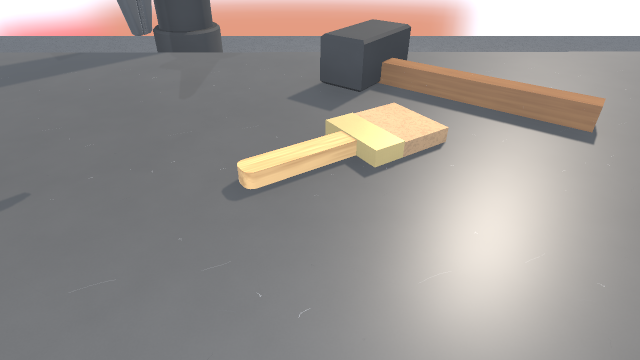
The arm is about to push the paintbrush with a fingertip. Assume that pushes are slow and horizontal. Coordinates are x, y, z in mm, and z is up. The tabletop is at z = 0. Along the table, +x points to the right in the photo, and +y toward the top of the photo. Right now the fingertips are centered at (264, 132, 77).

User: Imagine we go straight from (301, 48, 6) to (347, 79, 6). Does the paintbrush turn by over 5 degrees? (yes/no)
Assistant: no
